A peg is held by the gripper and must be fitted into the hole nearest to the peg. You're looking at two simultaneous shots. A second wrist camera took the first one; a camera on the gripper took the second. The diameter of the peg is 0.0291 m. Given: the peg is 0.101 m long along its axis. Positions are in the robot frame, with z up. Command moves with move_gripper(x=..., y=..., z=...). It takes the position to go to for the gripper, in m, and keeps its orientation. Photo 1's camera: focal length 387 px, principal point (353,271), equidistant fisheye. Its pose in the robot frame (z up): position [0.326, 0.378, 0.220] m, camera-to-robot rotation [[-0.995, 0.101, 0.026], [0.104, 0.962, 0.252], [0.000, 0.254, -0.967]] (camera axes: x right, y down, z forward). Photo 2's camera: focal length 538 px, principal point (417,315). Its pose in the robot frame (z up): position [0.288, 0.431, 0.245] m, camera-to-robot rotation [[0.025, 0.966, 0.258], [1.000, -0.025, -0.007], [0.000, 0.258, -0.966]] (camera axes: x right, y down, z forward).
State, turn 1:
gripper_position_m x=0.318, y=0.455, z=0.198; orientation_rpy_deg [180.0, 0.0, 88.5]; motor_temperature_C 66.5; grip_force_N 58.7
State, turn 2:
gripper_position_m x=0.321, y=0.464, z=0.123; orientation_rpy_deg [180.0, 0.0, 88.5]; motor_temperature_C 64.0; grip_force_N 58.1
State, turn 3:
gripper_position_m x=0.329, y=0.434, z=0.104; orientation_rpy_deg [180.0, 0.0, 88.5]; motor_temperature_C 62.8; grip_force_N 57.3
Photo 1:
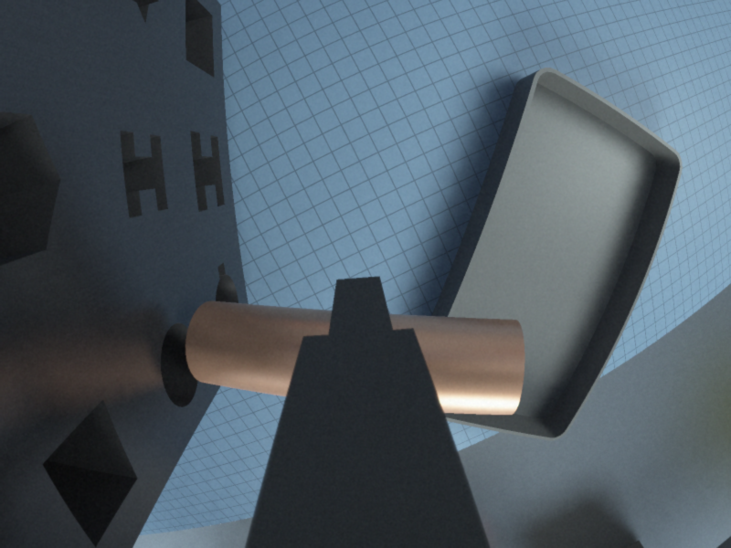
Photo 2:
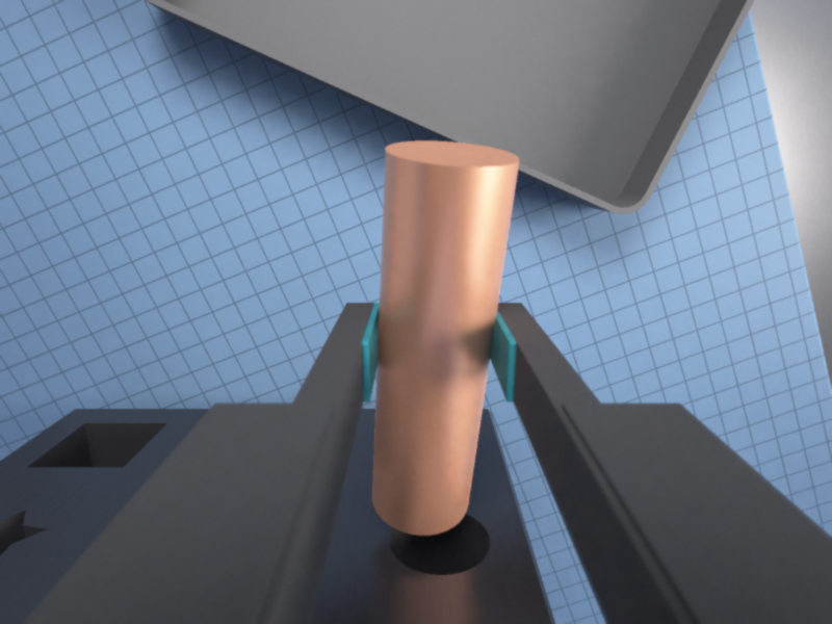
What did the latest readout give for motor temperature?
62.8 C
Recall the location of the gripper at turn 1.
x=0.318, y=0.455, z=0.198
